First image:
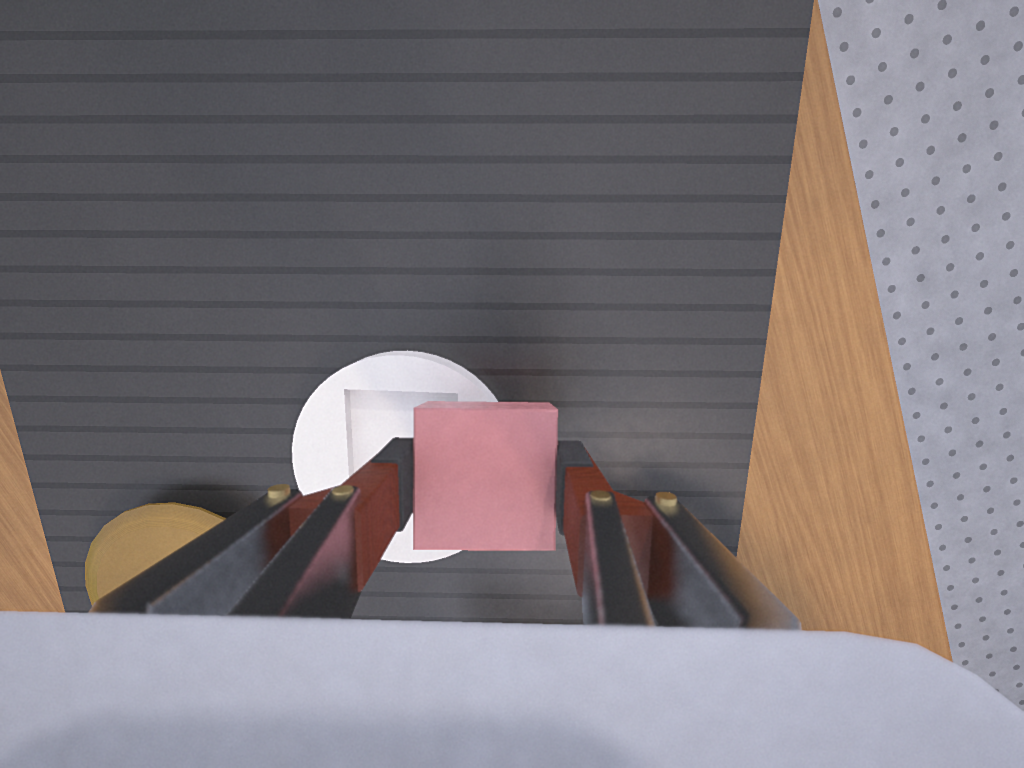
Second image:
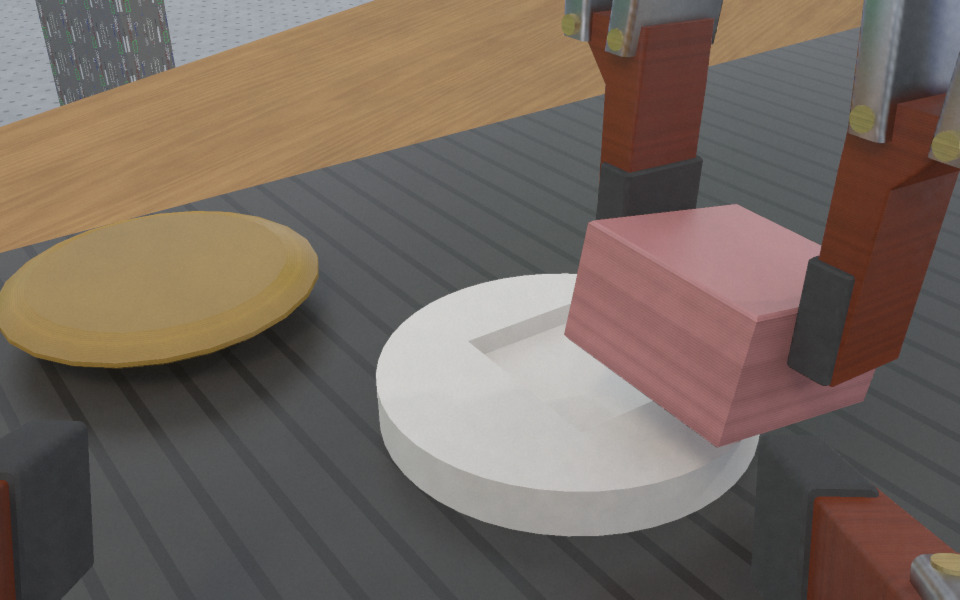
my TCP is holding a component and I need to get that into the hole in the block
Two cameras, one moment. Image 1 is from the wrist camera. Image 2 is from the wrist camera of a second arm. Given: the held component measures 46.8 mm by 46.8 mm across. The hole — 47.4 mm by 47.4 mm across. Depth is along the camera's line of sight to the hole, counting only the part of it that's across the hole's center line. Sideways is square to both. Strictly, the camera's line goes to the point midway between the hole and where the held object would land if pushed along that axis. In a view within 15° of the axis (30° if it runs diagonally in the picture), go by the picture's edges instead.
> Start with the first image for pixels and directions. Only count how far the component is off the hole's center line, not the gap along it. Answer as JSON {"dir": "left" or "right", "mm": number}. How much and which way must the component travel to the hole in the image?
{"dir": "left", "mm": 34.5}

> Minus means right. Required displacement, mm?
34.5 mm

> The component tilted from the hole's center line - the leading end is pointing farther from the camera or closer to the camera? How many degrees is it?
farther, 11 degrees

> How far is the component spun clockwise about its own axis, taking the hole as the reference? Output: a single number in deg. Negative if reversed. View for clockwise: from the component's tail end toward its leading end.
-1

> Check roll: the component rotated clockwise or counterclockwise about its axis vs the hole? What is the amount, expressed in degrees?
counterclockwise, 1 degree

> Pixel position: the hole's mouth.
(402,445)

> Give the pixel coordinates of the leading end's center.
(488,461)

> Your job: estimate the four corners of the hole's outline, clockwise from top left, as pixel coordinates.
(343,389), (457,393), (457,498), (349,493)

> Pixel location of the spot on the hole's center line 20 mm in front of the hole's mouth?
(388,464)

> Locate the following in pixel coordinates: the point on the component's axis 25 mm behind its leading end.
(485,477)

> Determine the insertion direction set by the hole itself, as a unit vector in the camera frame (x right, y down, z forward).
[0.02, -0.23, 0.97]

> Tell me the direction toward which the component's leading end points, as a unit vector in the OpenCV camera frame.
[-0.02, -0.04, 1.00]

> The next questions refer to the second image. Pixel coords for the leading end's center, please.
(710,370)

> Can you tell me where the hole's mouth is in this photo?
(596,353)

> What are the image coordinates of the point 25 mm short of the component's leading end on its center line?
(741,267)

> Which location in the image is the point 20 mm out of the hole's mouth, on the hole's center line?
(599,284)

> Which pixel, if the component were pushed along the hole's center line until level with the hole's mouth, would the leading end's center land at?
(704,425)

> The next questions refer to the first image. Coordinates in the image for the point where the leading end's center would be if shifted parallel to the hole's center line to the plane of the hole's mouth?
(490,447)
